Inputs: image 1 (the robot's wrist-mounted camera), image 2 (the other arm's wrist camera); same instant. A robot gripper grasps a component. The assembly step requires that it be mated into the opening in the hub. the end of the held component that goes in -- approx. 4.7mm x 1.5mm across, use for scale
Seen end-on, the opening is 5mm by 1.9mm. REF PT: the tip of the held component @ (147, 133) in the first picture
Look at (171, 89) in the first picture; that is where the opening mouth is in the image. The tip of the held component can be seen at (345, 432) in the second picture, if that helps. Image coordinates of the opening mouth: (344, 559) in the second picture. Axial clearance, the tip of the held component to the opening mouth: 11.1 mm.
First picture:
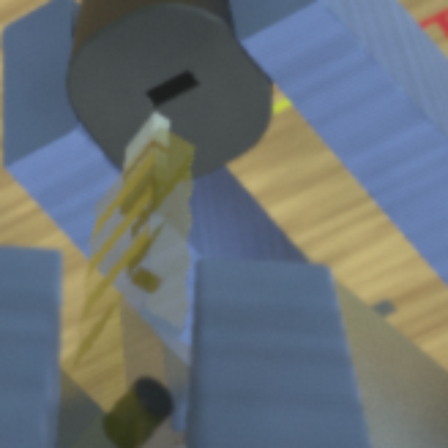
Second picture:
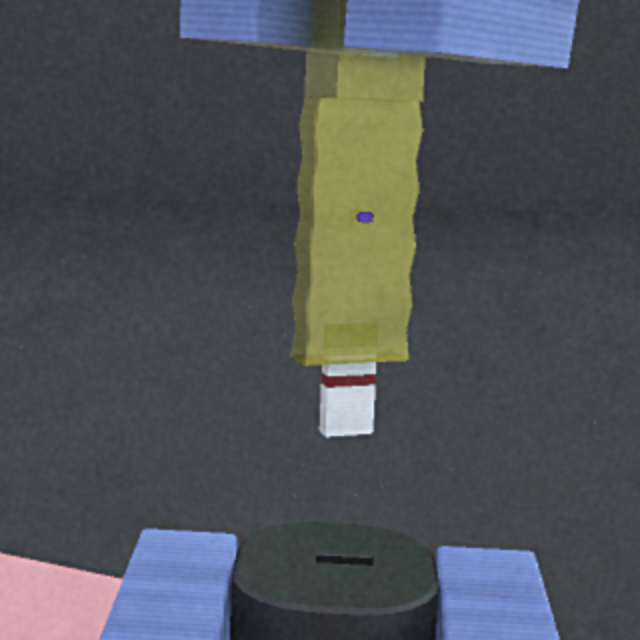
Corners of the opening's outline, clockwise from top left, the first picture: (144, 93), (188, 70), (199, 84), (155, 107)
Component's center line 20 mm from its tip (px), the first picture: (135, 273)
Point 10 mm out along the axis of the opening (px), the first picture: (168, 146)
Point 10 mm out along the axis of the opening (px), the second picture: (349, 453)
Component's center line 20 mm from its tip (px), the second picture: (356, 214)
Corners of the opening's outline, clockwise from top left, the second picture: (316, 553), (371, 556), (372, 565), (316, 561)
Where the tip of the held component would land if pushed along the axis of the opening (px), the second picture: (340, 547)
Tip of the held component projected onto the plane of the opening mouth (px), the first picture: (153, 70)

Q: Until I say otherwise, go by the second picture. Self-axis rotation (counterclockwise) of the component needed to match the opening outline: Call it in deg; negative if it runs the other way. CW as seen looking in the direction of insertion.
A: -23

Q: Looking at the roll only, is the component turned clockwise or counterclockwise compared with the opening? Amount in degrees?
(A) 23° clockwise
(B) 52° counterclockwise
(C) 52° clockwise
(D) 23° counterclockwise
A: D

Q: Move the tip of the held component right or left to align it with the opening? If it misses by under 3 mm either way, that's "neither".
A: neither

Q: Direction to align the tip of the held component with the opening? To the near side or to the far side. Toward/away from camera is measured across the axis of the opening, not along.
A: Near side

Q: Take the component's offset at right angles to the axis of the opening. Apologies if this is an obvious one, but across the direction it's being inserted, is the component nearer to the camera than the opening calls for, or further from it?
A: further

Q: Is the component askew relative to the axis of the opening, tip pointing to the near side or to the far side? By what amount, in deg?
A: 0°

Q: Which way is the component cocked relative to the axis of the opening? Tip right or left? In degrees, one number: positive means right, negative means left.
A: 0

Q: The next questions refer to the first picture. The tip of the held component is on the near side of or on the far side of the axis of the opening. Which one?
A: Near side

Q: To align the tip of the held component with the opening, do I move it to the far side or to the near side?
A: Far side
